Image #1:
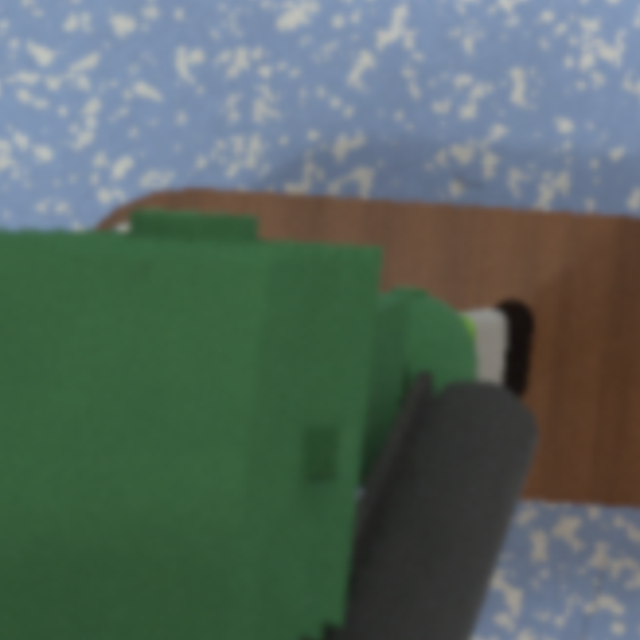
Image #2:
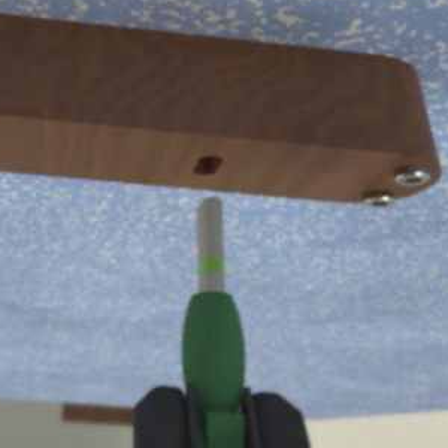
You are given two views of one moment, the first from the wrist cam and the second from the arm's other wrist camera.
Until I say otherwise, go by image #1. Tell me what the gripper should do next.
It's lined up and straight, so push it straight in.
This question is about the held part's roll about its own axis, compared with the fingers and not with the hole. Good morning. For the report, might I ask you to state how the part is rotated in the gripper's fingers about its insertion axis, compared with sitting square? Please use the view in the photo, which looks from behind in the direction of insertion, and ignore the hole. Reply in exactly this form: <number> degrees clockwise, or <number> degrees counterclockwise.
4 degrees clockwise
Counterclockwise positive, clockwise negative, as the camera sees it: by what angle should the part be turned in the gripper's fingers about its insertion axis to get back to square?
4°
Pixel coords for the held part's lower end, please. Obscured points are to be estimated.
(486, 357)
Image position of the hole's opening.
(508, 352)
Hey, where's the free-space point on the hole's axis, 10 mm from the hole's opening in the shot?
(467, 362)
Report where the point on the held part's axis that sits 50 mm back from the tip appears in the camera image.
(114, 454)
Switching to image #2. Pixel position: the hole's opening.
(207, 165)
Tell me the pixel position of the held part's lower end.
(209, 204)
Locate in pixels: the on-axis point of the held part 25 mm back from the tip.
(214, 431)
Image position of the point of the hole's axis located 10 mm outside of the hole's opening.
(209, 240)
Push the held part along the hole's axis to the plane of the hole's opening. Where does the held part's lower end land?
(208, 165)
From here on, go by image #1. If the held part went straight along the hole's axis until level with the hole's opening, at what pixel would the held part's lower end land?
(507, 351)
